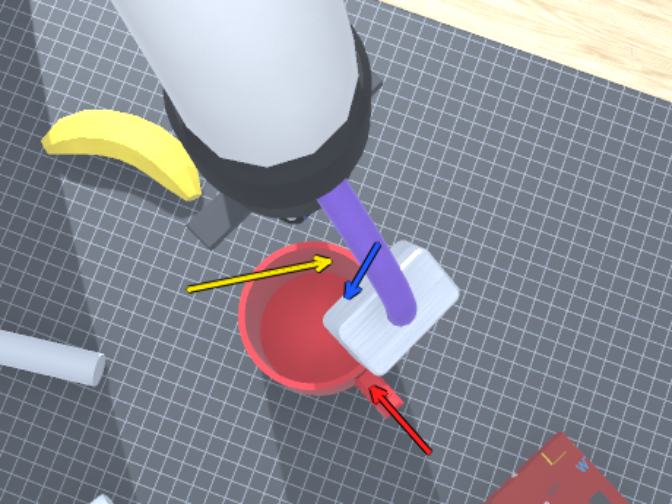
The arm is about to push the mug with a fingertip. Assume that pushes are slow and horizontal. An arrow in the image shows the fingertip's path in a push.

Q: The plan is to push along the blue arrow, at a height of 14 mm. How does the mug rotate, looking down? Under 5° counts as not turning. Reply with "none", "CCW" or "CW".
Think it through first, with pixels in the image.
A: The push goes from (377, 244) to (347, 296).
In the image, it goes mostly down.
The center of mass is at (323, 332). Projected to the push's height, it's at (324, 336).
The push's line passes through the center of mass.
Pushing down, through the center of mass, slides it with almost no turn.
Answer: none
